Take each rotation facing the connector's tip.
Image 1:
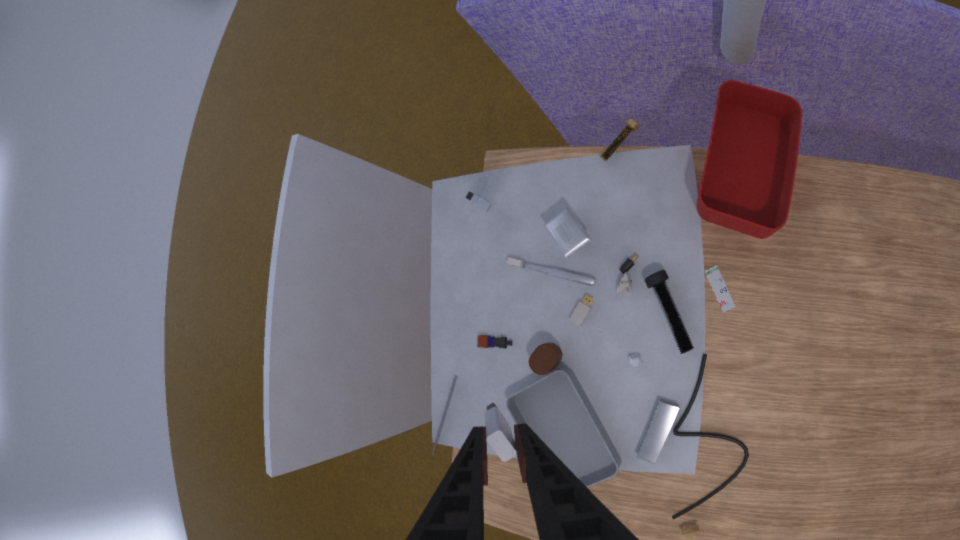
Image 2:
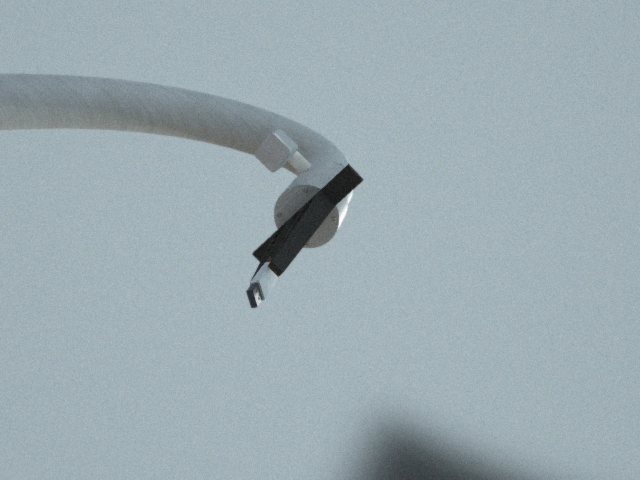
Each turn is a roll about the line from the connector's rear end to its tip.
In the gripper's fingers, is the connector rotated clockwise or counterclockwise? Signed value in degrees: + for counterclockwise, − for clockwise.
-30.4

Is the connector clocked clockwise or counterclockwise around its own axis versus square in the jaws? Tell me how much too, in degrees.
clockwise, 30.4 degrees
